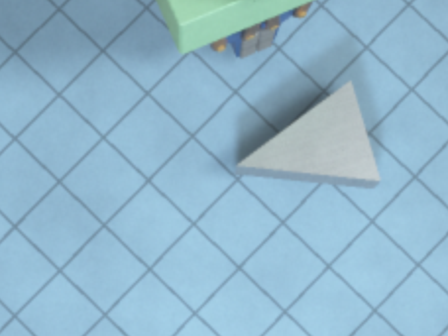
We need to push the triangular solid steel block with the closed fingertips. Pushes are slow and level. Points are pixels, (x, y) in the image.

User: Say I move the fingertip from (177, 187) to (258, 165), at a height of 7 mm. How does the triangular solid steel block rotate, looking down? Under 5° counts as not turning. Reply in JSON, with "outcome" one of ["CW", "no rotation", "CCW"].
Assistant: {"outcome": "no rotation"}
